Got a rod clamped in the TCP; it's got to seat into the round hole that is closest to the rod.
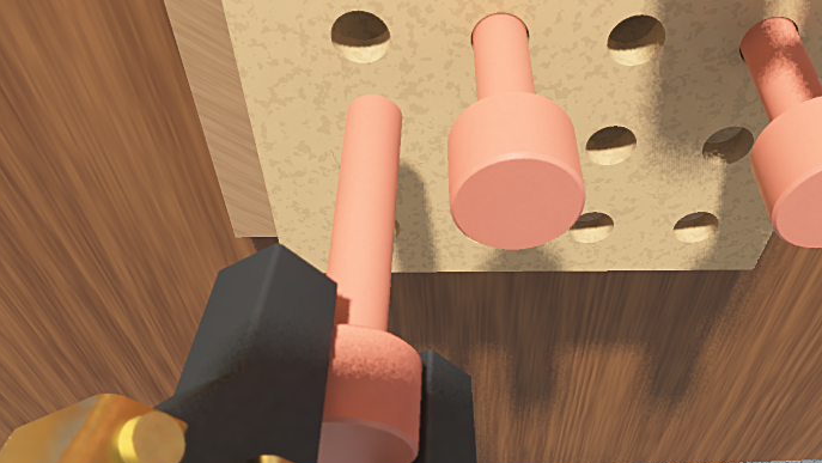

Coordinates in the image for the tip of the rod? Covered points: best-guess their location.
(375, 110)
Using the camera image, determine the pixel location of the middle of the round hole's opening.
(360, 37)
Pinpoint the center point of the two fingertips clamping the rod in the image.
(358, 330)
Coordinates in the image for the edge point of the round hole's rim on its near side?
(361, 10)
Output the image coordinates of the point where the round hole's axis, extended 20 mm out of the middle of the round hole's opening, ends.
(354, 125)
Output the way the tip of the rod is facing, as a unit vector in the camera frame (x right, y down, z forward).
[0.00, -0.85, 0.53]
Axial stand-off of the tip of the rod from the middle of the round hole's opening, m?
0.0090 m
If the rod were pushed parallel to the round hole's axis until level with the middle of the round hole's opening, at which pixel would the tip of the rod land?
(377, 73)
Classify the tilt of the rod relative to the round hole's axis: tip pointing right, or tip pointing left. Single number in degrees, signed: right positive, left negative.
2
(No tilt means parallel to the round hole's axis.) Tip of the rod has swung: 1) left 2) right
2
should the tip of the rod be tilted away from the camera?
yes
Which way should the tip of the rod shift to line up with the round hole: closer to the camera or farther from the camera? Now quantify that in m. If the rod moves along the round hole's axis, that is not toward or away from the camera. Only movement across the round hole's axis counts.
Closer, 0.0061 m
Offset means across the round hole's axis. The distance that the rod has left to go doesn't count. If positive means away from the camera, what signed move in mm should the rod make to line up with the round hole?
-6.1 mm
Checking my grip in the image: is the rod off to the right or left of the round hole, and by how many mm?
Right, 2.8 mm
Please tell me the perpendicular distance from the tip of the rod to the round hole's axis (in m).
0.0067 m
